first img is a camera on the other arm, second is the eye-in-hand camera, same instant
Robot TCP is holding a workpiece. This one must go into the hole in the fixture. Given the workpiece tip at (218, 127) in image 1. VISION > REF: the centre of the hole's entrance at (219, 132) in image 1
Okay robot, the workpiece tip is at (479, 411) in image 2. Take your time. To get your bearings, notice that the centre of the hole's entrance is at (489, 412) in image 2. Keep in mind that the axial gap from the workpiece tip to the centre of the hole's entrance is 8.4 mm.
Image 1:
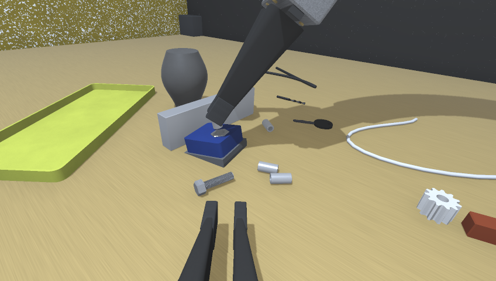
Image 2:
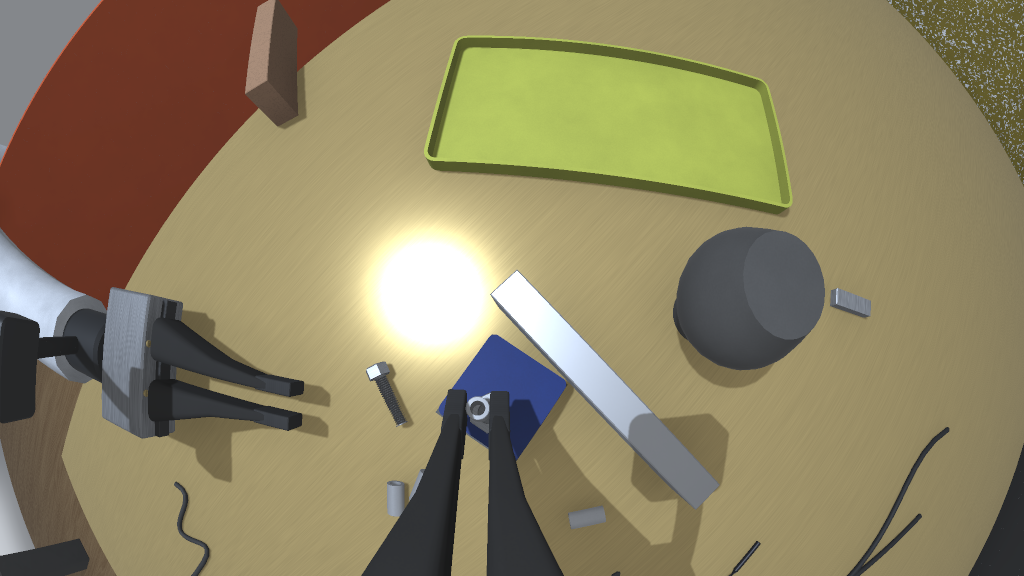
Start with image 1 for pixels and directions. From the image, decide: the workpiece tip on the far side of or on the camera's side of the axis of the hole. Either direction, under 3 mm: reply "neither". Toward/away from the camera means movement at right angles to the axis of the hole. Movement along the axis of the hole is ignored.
Camera's side
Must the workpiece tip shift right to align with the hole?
Yes
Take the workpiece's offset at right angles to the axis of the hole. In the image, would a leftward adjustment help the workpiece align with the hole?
No
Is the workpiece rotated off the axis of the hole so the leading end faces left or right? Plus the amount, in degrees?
Hard to tell from this view: probably between 21° left and 7° right. A closer look or another angle would help.
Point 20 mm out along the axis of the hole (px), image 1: (216, 115)
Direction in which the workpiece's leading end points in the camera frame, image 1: [0.18, 0.89, 0.43]
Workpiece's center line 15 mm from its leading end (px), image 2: (478, 409)
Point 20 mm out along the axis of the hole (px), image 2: (488, 411)
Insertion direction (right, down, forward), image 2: [-0.05, 0.34, 0.94]
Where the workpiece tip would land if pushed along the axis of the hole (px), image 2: (480, 411)
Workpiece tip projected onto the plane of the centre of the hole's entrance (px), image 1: (219, 133)
